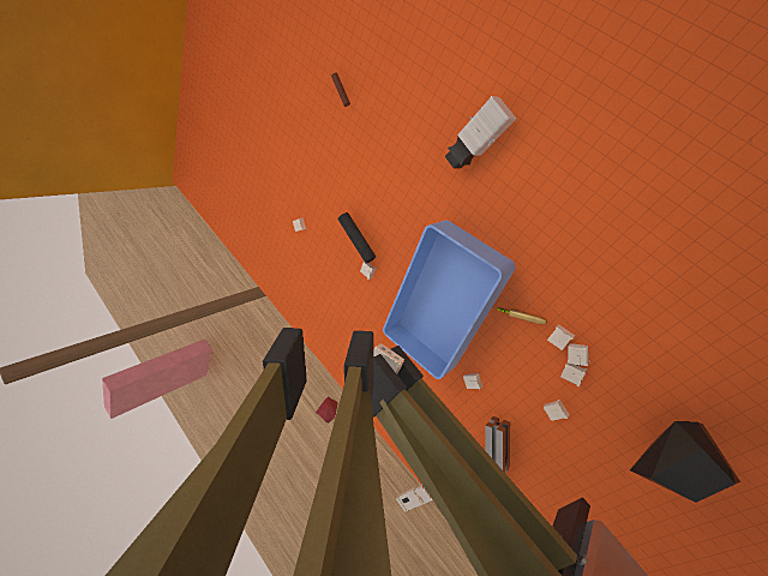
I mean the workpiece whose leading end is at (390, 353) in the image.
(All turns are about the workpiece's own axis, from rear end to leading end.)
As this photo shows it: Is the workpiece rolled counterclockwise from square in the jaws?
yes

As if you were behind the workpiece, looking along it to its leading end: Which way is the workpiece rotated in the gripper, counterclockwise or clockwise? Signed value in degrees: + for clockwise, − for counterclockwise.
8
